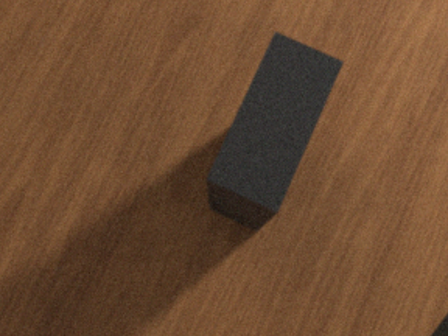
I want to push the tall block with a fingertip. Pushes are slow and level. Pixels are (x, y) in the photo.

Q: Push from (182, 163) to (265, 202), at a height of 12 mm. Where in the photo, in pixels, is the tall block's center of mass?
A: (264, 148)

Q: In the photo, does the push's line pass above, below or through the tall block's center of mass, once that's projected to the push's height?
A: Below it

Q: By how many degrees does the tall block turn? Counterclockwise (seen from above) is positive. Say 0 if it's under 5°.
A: 49
